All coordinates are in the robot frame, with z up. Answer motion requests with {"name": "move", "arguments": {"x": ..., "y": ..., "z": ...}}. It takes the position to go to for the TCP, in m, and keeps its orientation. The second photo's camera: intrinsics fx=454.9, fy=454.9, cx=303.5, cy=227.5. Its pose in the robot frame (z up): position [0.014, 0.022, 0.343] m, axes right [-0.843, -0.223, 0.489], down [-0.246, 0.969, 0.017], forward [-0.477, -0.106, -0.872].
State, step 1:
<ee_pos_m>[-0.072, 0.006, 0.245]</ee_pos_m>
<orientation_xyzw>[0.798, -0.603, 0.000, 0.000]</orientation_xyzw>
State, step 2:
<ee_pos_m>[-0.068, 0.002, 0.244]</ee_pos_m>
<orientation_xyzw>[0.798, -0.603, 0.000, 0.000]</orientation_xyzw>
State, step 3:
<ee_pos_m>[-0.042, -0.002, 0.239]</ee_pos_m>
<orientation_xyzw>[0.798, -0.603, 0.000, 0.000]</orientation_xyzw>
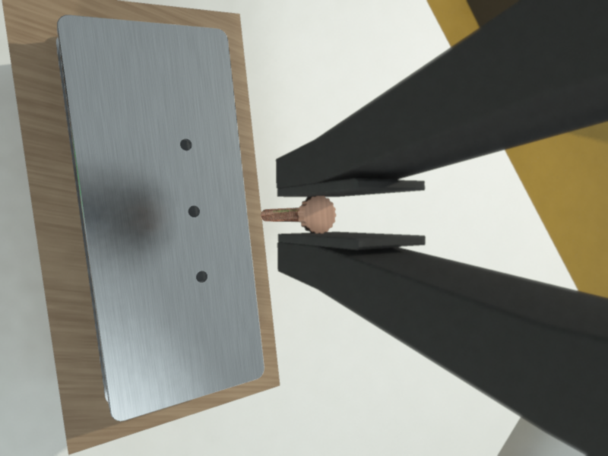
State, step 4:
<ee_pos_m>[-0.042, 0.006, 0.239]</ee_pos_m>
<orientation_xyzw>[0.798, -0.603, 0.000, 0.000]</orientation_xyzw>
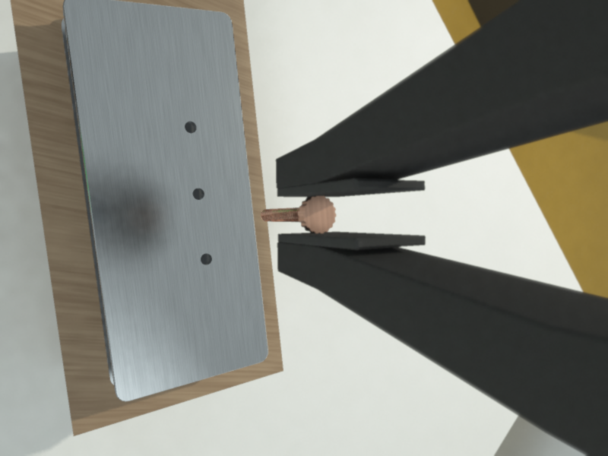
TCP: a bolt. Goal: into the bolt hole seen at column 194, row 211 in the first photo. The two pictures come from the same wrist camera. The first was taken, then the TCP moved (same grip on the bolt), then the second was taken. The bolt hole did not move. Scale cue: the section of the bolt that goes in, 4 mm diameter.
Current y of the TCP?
0.006 m
